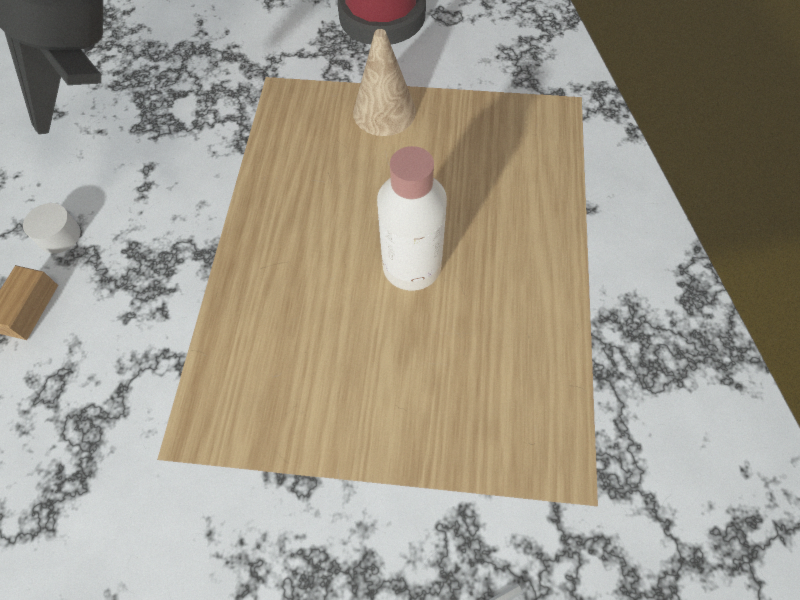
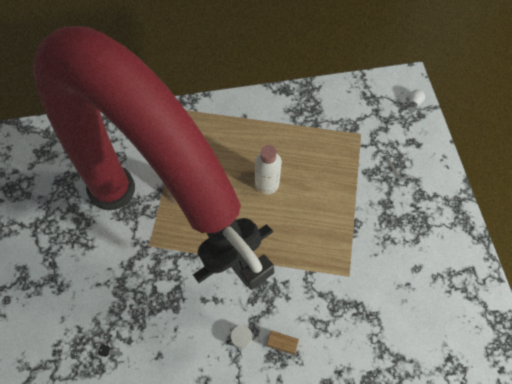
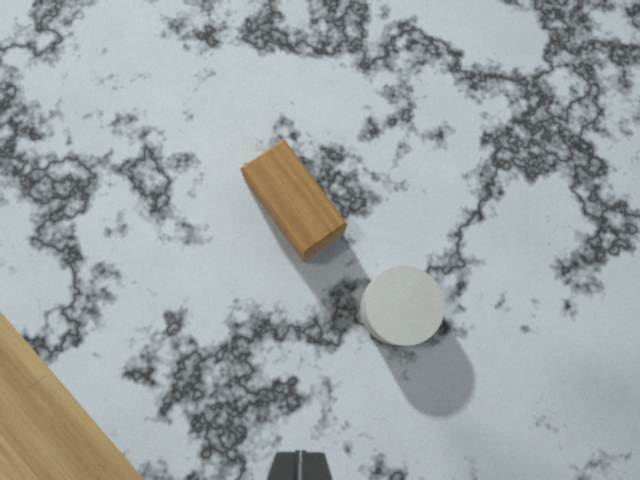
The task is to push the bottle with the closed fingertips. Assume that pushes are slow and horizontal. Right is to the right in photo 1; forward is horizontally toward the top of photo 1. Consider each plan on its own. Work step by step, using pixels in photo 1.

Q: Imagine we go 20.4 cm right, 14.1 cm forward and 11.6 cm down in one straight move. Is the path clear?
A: Path of the gripper's tip: [40, 130] to [372, 98]
Height above the table: 13.5 cm to 1.9 cm
After 23.5 cm, a finger hits the wooden cone at [376, 35].
Answer: No.

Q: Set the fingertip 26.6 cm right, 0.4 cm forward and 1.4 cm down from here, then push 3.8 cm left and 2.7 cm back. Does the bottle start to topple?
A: Center of mass: [411, 227]
Path: [454, 135] to [396, 169]
The push is 12.1 cm up, and the edge of the base is 2.4 cm past the center of mass.
Tipping takes table friction over about 0.2, and most tables have more.
Answer: Yes.

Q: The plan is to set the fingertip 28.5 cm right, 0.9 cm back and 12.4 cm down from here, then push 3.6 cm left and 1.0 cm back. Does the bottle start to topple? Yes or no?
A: Center of mass: [411, 227]
Path: [471, 242] to [427, 253]
The push is 1.1 cm up, and the edge of the base is 2.4 cm past the center of mass.
Tipping takes table friction over about 2.2, and most tables have less.
Answer: No

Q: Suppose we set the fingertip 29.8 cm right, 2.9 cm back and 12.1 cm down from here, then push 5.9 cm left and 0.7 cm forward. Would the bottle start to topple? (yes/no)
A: Center of mass: [411, 227]
Path: [488, 262] to [413, 255]
The push is 1.4 cm up, and the edge of the base is 2.4 cm past the center of mass.
Tipping takes table friction over about 1.7, and most tables have less.
Answer: no
